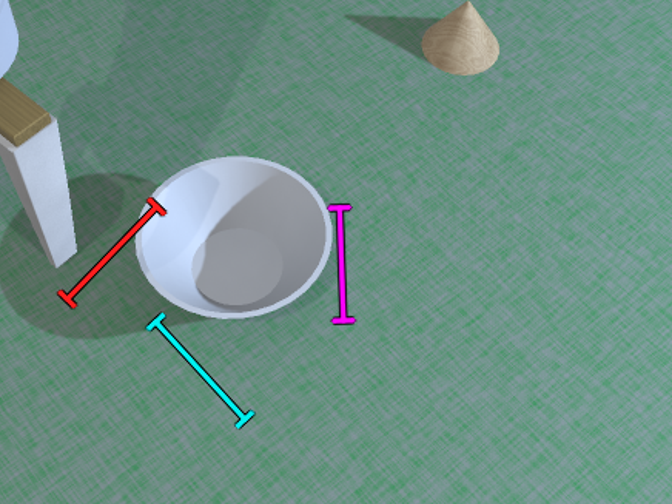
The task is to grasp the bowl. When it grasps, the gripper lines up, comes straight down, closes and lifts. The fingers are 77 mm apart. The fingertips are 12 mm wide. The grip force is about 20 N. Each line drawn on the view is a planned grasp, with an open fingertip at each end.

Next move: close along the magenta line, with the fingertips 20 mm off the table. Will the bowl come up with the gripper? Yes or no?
No
